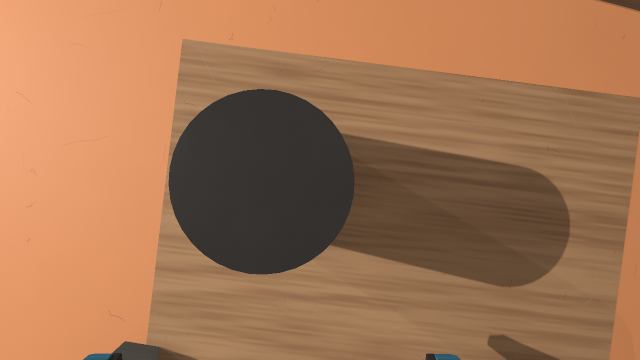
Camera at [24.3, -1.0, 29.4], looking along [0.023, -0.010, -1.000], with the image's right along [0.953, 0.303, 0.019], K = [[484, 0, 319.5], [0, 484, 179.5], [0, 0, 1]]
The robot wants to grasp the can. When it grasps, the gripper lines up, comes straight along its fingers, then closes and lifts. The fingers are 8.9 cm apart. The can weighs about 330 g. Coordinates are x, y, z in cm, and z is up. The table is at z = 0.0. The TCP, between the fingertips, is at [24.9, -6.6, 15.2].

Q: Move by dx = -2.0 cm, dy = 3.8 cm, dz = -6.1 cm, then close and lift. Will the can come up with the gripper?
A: Yes.
